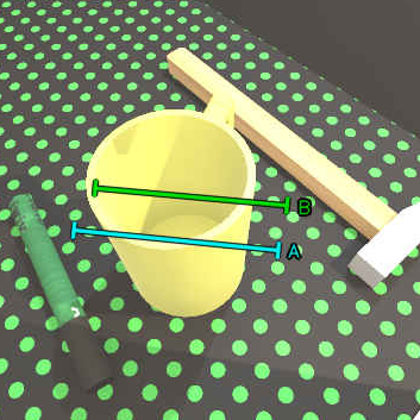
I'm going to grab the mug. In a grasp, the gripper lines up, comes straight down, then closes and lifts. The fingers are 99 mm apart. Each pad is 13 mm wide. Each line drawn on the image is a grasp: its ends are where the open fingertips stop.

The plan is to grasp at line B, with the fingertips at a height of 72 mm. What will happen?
It's held firmly, and lifts cleanly.
